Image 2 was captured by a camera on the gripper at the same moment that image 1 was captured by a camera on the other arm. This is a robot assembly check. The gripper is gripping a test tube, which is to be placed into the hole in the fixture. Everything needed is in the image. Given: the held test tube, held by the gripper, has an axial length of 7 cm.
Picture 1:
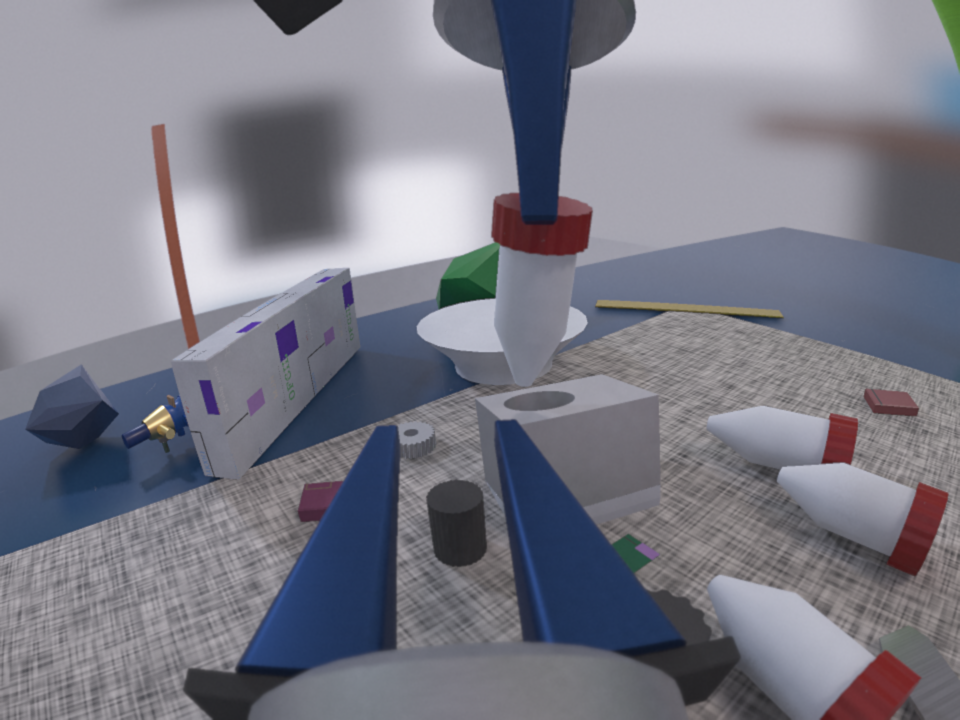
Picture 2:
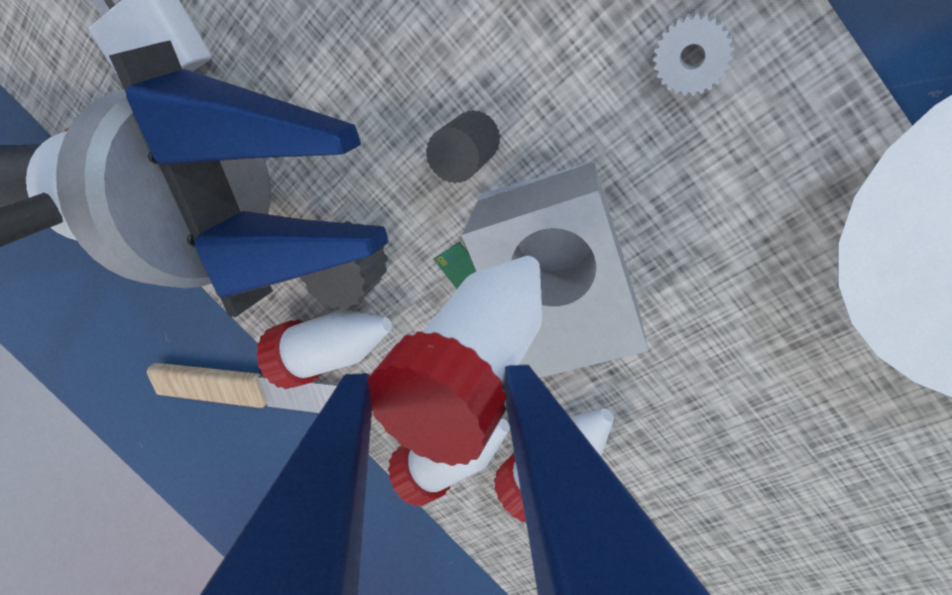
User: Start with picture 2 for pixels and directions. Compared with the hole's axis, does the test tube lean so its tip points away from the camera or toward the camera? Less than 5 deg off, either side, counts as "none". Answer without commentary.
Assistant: toward
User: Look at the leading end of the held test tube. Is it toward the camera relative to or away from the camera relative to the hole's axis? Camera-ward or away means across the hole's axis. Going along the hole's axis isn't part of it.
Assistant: toward
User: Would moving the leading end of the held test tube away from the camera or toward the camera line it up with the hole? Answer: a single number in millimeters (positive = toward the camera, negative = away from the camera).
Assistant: -4.8
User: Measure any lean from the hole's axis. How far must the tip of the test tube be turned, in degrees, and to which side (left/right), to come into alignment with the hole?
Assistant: 17 degrees, left
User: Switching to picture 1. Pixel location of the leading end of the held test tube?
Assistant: (523, 382)
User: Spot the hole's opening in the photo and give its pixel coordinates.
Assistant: (539, 400)
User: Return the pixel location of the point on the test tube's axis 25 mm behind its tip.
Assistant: (530, 324)
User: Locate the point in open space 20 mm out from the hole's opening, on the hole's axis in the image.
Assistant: (534, 352)
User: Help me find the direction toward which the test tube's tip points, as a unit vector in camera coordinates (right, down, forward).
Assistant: [-0.06, 0.87, 0.49]
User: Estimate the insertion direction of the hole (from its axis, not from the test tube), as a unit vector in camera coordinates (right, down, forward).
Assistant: [0.12, 0.98, 0.18]
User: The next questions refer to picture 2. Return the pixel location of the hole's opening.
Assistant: (552, 268)
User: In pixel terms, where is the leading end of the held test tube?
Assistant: (529, 264)
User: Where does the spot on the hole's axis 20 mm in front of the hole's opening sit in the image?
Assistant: (551, 294)
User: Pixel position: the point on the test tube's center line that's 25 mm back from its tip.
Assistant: (498, 309)
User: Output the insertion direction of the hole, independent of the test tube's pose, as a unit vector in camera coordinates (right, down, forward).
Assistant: [0.14, -0.44, 0.89]
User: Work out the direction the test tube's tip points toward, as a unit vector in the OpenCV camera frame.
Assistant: [0.43, -0.57, 0.70]
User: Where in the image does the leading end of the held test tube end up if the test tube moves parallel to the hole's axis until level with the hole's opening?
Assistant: (531, 253)
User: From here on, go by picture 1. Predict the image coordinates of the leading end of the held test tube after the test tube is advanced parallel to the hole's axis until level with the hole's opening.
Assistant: (526, 406)
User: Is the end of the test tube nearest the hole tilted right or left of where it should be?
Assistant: left
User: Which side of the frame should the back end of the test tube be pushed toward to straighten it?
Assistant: Left
